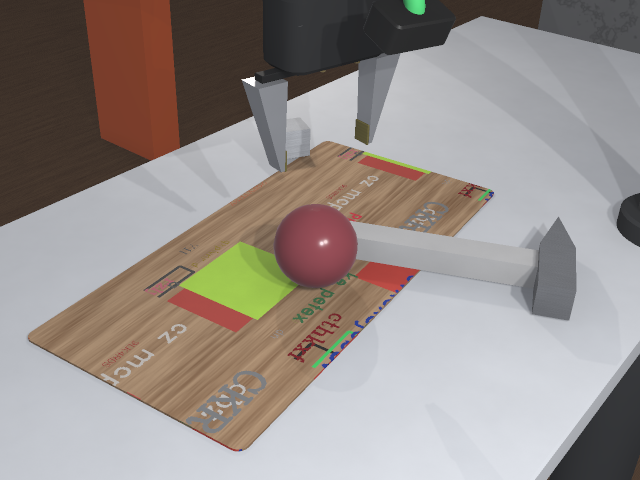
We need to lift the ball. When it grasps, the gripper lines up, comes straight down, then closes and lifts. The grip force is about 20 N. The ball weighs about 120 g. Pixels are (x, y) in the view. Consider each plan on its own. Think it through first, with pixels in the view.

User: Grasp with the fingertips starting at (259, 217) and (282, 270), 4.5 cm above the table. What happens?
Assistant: Way in: clear.
The fingers overlap it by 0.7 cm from their tips.
They meet a corner or a slope.
That's too steep for friction to hold.
Answer: It slips out as the fingers close.

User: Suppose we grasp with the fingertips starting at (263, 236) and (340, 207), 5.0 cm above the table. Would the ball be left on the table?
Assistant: Way in: clear.
The fingers overlap it by 2.0 cm from their tips.
They meet a corner or a slope.
That's too steep for friction to hold.
Answer: Yes
